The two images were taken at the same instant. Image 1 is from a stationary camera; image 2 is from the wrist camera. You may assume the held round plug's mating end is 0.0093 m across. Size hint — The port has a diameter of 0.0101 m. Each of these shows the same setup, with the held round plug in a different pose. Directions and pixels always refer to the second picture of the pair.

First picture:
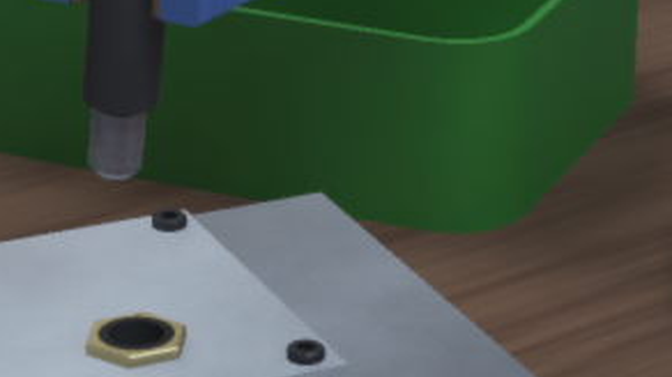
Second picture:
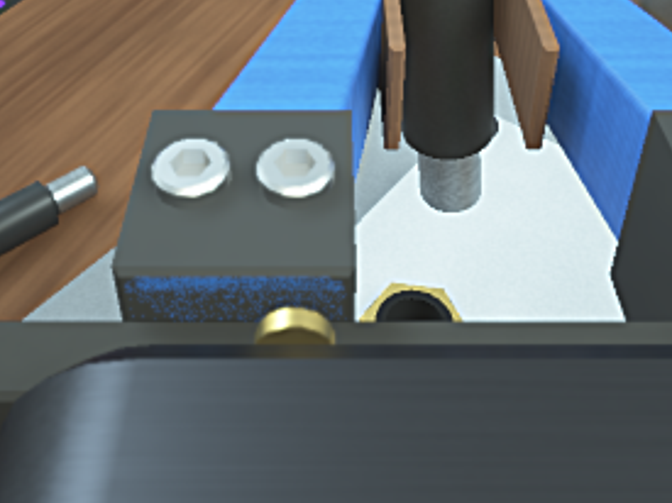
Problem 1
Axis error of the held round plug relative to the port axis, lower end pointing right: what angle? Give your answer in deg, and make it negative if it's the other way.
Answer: +6
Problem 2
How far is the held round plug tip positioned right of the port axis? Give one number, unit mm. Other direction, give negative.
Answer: +3.9

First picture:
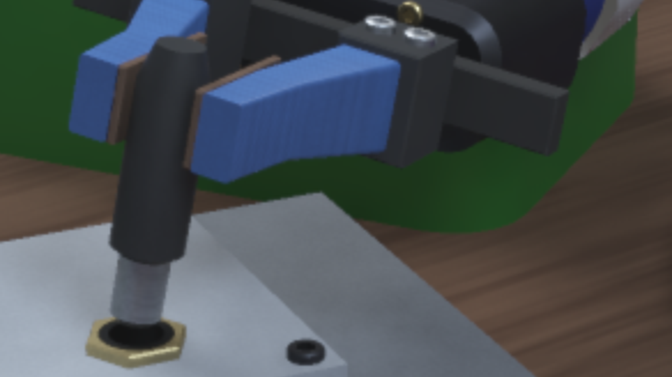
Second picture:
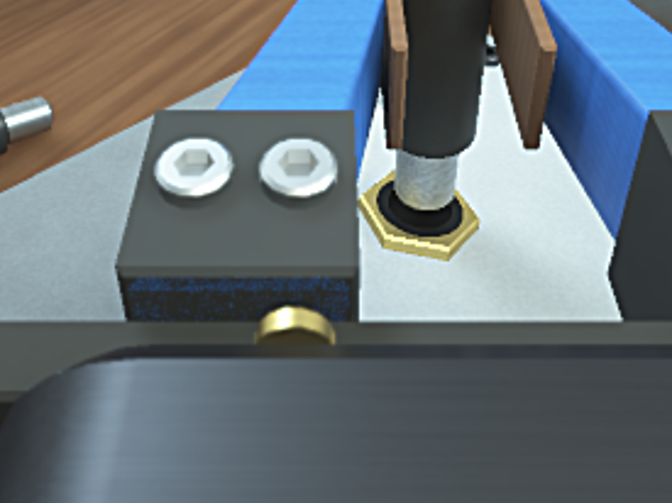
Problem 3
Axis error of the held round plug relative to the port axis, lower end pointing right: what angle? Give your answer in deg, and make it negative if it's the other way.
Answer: +5
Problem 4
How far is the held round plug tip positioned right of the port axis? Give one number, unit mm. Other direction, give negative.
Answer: +0.2
